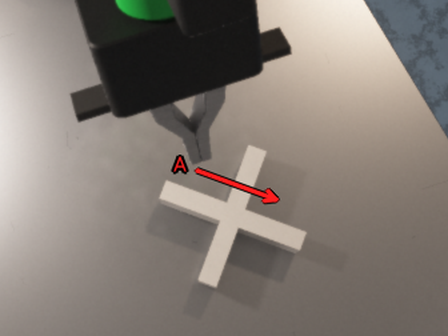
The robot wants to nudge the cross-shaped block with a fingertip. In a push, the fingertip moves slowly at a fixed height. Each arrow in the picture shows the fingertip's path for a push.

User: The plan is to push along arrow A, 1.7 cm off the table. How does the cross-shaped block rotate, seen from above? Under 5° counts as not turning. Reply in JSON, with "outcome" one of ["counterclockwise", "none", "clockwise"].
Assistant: {"outcome": "clockwise"}
